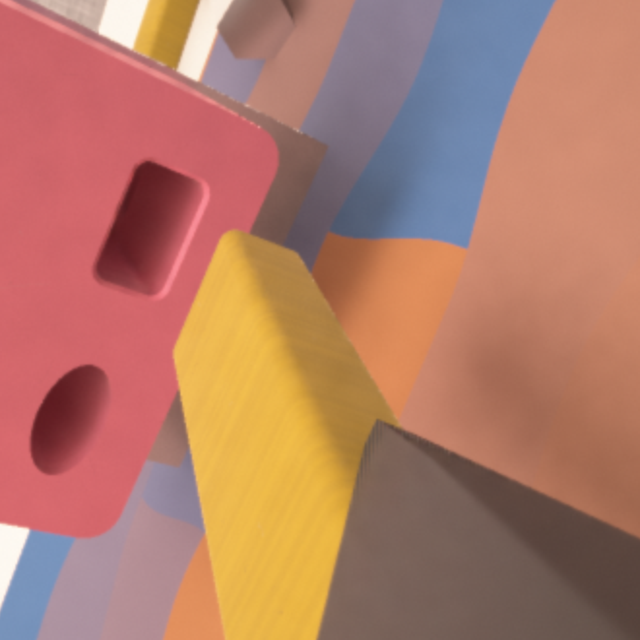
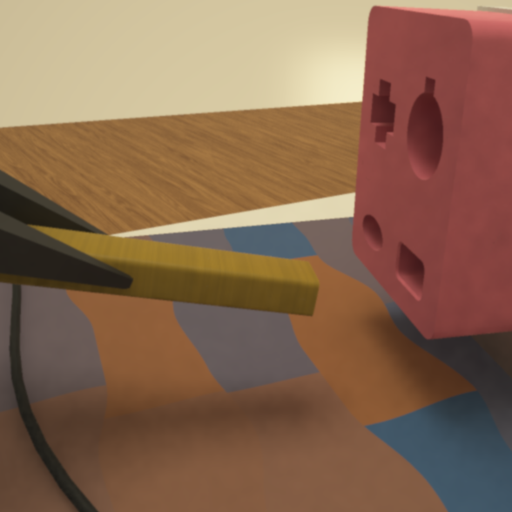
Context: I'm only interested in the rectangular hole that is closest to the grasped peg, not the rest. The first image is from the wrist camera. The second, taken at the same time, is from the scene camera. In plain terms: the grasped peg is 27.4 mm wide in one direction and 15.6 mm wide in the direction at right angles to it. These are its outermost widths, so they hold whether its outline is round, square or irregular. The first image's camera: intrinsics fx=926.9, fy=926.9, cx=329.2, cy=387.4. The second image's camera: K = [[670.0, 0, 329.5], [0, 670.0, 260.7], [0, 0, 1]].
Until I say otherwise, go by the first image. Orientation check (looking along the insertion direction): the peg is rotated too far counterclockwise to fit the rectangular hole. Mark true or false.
True

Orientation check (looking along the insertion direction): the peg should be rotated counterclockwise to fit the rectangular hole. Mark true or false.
False

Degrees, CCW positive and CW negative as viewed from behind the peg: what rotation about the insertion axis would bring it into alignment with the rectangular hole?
-2.7°

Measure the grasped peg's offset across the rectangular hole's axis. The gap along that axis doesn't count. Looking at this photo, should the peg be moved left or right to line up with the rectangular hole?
It should be moved left.

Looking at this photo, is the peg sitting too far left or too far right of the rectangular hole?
It's sitting too far right.

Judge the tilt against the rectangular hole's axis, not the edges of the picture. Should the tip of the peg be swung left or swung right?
It should be swung left.

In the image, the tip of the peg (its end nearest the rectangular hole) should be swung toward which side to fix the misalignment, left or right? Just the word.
left

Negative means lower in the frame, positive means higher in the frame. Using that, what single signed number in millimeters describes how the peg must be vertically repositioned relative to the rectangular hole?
+1.9 mm

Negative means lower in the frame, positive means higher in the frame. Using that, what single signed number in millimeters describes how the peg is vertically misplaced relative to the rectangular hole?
-1.9 mm
